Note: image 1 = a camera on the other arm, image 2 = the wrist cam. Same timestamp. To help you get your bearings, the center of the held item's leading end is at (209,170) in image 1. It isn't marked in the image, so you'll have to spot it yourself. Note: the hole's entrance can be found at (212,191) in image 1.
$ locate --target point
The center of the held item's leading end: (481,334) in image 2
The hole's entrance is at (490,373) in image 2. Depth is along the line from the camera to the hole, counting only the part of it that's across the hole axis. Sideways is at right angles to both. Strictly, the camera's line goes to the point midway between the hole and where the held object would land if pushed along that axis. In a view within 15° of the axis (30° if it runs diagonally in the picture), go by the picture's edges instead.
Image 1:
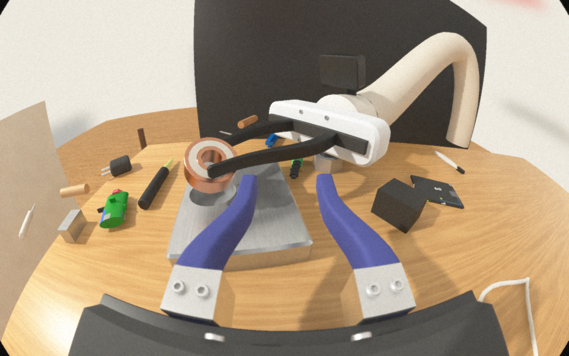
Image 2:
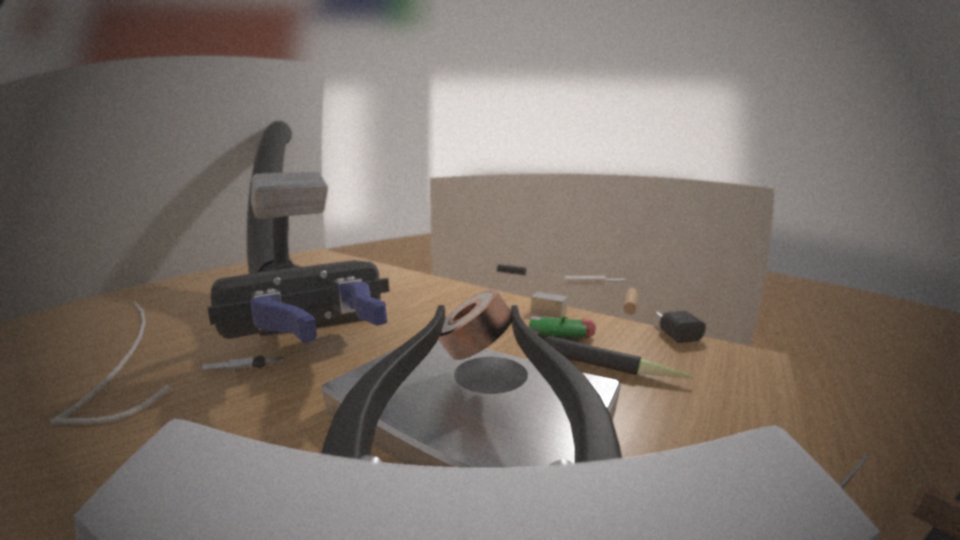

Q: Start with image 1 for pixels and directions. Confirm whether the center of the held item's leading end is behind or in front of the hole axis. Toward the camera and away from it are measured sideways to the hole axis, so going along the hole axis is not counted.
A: In front

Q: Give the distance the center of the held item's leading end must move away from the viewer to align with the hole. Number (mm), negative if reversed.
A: 5.0

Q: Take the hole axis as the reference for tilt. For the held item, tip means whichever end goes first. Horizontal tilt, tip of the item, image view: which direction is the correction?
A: Right

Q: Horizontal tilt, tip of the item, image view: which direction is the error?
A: Left

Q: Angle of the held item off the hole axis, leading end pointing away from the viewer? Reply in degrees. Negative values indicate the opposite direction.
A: 32
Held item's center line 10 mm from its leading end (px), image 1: (210,162)
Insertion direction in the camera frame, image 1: [-0.03, 0.87, 0.50]
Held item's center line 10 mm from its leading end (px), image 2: (470,319)
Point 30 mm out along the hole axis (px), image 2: (491,321)
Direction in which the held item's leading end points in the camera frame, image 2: [0.56, 0.81, 0.19]
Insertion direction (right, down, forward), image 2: [0.00, 0.97, 0.24]
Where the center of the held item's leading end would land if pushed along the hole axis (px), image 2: (481,372)
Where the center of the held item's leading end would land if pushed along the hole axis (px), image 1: (213,194)

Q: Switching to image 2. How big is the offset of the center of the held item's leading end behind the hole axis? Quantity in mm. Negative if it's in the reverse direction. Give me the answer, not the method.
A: 1.3
